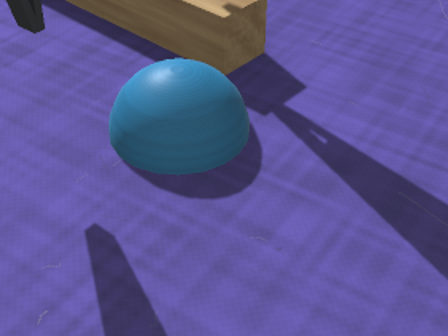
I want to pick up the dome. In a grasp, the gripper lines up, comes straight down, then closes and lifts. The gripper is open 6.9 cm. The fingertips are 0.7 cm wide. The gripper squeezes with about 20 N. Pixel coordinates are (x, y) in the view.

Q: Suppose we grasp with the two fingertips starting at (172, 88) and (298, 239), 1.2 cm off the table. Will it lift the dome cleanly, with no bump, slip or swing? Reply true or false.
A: false
